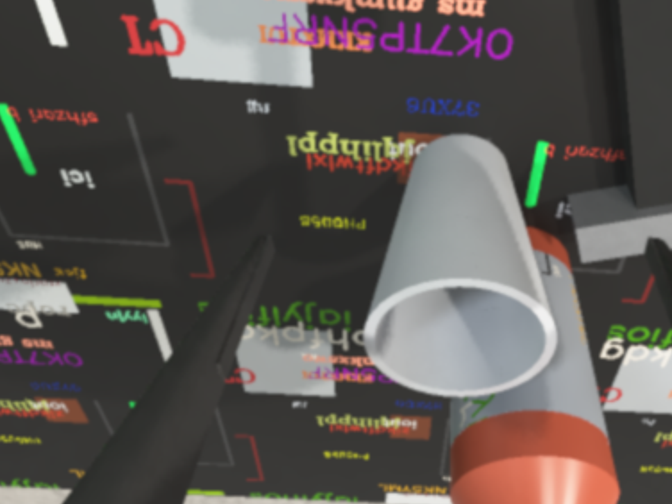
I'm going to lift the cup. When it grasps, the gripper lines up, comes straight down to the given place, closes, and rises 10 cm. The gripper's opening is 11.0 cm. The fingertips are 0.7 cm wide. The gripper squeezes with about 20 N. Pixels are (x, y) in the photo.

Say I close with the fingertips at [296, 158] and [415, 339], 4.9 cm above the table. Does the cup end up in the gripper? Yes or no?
No
